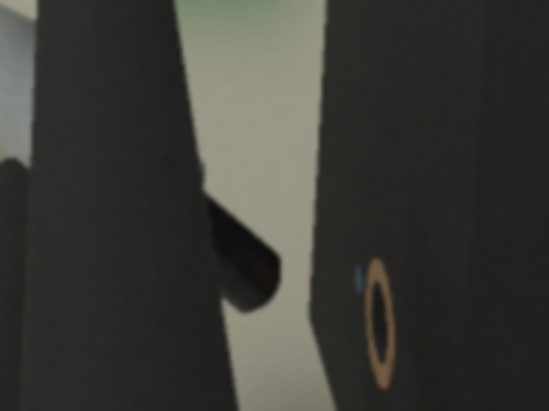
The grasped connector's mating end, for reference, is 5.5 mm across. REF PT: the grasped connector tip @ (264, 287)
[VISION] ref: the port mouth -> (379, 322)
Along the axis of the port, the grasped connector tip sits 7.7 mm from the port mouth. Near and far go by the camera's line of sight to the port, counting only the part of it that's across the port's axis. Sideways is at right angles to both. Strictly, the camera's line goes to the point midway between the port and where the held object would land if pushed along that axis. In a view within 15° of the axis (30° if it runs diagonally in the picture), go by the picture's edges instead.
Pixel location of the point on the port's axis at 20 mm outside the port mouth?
(114, 308)
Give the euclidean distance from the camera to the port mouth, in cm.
11.4 cm
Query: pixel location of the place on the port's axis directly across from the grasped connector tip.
(277, 316)
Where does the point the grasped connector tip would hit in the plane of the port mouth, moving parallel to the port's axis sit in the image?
(360, 292)
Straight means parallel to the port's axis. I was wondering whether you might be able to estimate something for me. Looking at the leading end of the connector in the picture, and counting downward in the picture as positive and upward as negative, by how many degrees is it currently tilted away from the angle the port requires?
+30°
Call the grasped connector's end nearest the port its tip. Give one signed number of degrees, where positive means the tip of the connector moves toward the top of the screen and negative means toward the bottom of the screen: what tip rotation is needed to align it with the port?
30
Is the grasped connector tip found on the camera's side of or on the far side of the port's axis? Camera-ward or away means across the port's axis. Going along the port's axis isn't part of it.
far side
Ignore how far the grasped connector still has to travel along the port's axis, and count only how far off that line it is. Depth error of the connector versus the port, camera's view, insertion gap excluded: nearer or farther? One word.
farther
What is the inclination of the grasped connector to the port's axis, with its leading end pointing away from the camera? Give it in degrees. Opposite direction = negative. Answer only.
+29
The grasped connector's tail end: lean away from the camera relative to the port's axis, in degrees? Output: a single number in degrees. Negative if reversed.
-29
